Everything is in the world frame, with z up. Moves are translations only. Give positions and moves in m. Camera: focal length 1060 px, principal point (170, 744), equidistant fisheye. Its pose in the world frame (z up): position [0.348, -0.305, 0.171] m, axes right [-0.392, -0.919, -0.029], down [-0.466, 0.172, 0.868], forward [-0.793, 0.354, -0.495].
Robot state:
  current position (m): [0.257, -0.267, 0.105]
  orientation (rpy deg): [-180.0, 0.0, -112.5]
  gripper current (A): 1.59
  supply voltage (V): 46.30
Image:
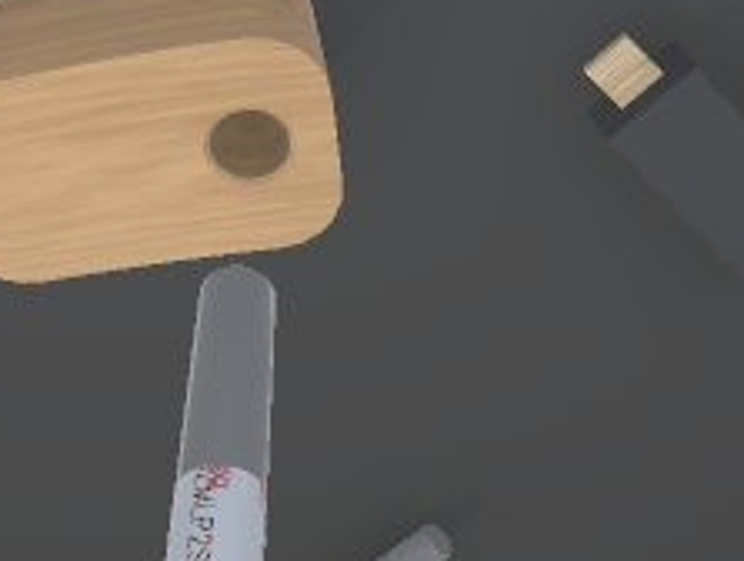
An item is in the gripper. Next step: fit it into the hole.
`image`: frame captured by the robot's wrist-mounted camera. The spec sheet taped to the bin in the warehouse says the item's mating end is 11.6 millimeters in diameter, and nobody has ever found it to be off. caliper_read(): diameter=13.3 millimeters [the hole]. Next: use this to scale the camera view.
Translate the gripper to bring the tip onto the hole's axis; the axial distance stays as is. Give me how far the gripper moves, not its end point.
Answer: [0.011, -0.007, 0.000]

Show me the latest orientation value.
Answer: [-180.0, 0.0, -112.5]
